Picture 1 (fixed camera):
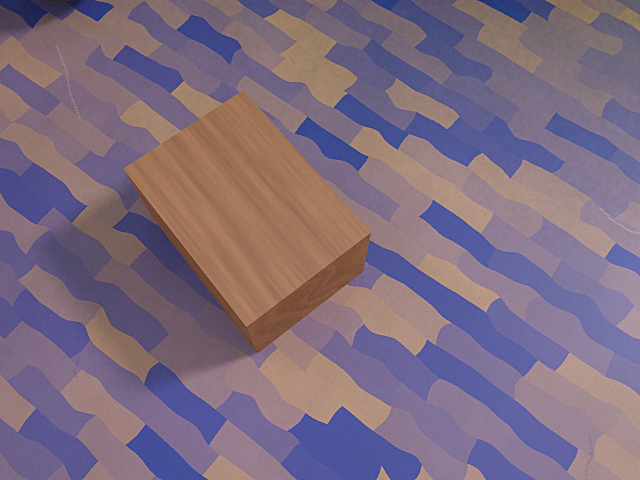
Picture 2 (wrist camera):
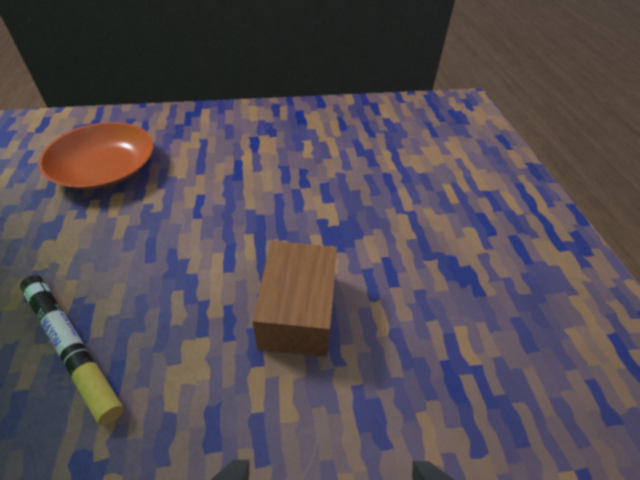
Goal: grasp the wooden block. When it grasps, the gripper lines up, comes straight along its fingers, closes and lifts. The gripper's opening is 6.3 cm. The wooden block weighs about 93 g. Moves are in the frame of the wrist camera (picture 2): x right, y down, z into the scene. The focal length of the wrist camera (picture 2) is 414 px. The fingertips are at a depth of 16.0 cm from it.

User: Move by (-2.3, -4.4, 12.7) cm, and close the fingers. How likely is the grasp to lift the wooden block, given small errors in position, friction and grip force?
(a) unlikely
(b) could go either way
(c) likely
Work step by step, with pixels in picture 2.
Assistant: Open fingertips: (247, 302) and (338, 303)
Their height above the table: 4.0 cm
Way in: clear.
The fingers overlap it by 0.5 cm from their tips.
Width at the pads: 5.2 cm
Once gripped, the pads press on it about 10° from head-on.
Weight: about 93 g
Center of mass: (298, 297)
The pads can hold that.
Answer: c

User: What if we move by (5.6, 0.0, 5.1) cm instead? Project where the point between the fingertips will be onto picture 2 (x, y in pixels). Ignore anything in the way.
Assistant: (438, 412)

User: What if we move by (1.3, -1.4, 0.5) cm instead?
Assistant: (363, 427)

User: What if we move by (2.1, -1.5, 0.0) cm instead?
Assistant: (385, 429)

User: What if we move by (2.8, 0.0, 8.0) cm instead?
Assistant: (375, 391)
